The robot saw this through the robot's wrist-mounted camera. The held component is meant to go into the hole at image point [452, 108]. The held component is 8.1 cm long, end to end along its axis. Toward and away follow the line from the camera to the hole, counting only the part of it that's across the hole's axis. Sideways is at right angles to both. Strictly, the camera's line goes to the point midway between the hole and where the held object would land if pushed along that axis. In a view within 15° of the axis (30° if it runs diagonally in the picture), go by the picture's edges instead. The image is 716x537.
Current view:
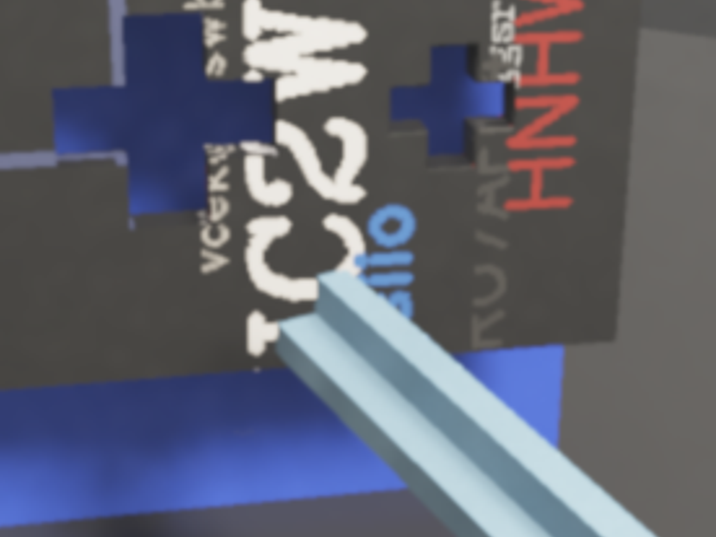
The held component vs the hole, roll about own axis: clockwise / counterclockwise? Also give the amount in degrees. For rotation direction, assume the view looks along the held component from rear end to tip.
0 degrees
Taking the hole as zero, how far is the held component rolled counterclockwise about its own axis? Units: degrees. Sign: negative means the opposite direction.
0
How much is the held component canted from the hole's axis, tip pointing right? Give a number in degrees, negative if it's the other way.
-13
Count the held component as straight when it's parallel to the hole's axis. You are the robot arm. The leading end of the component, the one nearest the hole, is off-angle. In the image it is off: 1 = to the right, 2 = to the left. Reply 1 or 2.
2
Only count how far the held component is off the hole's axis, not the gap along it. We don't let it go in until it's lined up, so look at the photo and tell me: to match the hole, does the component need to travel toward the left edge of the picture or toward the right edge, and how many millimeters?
Toward the right edge, 27.8 mm
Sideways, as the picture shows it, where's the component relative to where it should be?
Too far left
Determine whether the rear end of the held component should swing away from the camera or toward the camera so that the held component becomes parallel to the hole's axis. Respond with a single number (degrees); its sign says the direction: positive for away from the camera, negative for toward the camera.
-17
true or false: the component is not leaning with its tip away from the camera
true
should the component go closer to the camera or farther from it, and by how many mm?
closer to the camera, 7.8 mm
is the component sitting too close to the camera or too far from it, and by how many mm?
too far from the camera, 7.8 mm
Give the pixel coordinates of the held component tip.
(325, 320)
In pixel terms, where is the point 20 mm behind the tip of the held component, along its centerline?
(414, 404)
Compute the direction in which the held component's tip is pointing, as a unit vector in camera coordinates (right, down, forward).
[-0.51, -0.42, 0.75]
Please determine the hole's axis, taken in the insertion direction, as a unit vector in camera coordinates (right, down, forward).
[-0.19, -0.35, 0.92]
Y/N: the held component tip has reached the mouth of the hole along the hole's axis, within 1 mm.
No
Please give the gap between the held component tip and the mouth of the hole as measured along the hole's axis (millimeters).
17.8 mm
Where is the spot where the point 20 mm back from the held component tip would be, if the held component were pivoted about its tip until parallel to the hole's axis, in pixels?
(357, 395)
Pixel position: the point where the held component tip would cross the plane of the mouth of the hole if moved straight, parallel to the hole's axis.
(301, 264)
